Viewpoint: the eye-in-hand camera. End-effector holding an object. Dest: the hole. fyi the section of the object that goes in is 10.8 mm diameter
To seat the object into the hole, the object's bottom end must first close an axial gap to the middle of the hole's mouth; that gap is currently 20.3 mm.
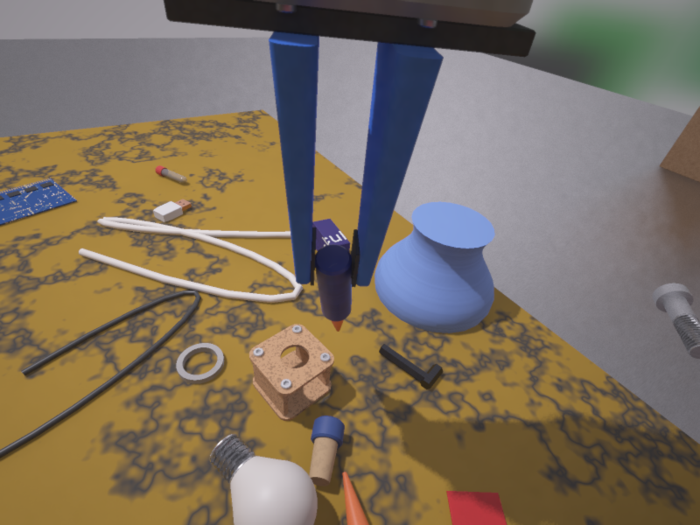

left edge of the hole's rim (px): (280, 355)
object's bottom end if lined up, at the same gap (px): (294, 333)
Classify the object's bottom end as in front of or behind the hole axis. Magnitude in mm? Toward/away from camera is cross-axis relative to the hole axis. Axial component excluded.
4.0 mm behind
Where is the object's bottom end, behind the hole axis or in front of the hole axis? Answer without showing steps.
behind
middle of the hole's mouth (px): (294, 356)
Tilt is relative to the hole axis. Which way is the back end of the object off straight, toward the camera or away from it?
Toward the camera, by 18°.
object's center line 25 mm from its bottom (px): (336, 310)
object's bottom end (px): (338, 329)
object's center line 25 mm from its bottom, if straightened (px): (341, 298)
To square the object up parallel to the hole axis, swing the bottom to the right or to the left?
left
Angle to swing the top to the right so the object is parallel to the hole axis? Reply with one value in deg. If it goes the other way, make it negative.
6
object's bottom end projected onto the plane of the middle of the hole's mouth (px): (335, 352)
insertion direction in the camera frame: [-0.09, 0.75, 0.65]
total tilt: 18°
